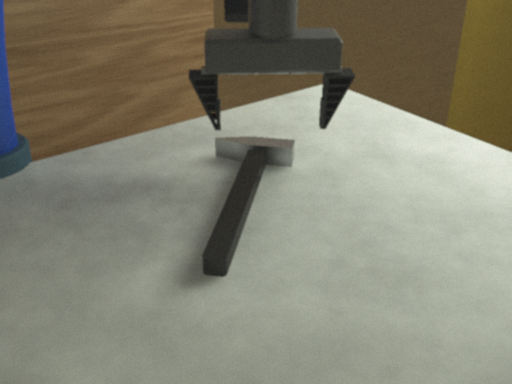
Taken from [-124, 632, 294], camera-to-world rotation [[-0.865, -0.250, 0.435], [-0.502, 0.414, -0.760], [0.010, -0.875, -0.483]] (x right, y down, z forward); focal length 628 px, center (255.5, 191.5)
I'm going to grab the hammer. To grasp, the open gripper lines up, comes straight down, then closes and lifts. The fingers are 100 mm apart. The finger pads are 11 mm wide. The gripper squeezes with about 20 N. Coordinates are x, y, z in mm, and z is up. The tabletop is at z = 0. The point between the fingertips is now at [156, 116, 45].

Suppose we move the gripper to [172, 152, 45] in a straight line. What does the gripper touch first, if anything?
Nothing
